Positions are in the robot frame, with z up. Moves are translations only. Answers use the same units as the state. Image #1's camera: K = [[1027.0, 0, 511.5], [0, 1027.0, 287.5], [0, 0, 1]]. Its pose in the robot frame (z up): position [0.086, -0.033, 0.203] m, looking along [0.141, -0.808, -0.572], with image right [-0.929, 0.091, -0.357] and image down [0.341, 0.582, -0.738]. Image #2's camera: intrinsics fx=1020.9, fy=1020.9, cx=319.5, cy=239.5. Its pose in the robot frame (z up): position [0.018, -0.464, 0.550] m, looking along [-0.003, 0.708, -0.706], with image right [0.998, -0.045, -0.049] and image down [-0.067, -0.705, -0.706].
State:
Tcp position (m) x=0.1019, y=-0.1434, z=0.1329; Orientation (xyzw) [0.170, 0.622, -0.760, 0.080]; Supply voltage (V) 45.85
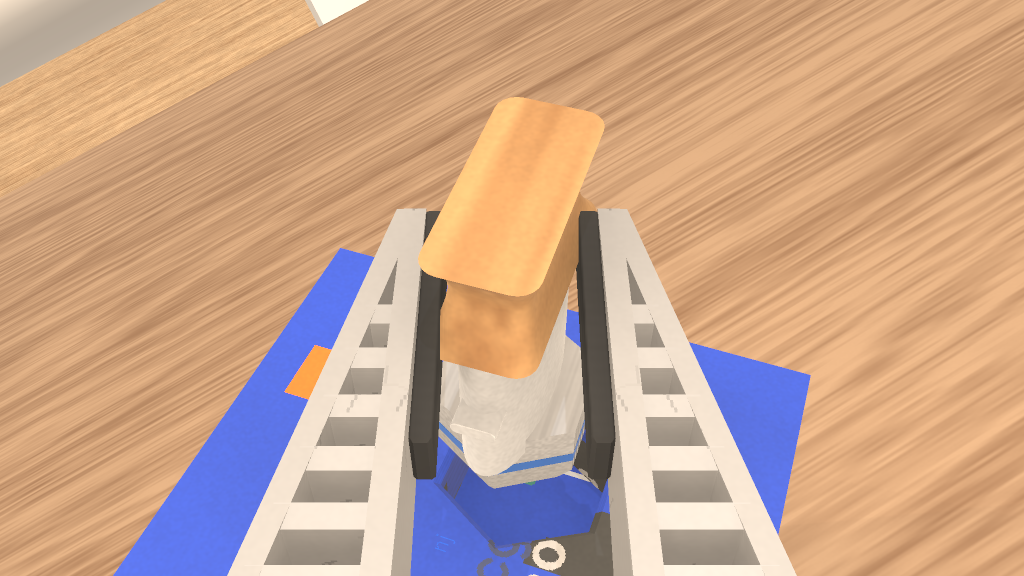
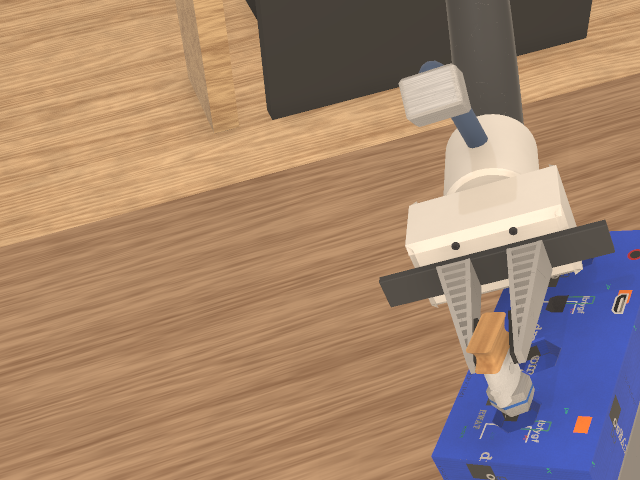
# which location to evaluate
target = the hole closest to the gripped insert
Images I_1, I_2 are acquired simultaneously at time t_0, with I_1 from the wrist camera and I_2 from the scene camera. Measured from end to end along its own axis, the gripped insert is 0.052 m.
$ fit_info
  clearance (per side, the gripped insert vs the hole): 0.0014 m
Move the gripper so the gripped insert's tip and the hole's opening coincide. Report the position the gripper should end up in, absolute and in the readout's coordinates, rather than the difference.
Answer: x=0.1023, y=-0.1432, z=0.1257
